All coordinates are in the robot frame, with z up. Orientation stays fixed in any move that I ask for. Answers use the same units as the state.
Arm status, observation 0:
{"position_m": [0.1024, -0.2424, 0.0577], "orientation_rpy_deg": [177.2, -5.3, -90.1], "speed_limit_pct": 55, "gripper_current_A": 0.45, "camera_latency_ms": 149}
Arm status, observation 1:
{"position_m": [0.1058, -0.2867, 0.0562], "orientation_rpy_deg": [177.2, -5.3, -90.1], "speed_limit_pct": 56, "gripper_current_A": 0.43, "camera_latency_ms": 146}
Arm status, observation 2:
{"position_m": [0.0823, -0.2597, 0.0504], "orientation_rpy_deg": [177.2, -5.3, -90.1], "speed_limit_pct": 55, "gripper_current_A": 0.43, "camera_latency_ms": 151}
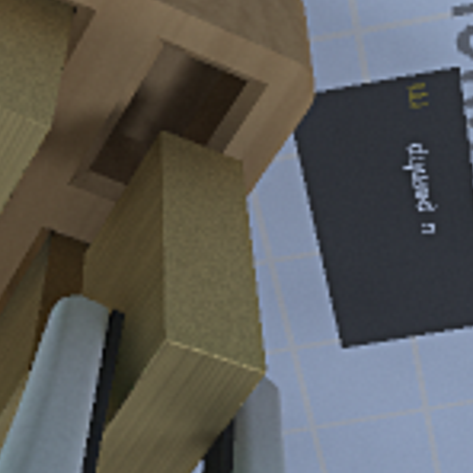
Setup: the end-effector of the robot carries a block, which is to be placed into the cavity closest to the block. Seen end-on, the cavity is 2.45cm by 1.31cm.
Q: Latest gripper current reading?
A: 0.43 A

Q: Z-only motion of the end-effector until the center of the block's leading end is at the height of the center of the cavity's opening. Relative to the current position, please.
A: [0.0000, 0.0000, -0.0061]

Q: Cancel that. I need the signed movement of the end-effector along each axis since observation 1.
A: [-0.0235, 0.0270, -0.0058]

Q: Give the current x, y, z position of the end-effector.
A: [0.0823, -0.2597, 0.0504]
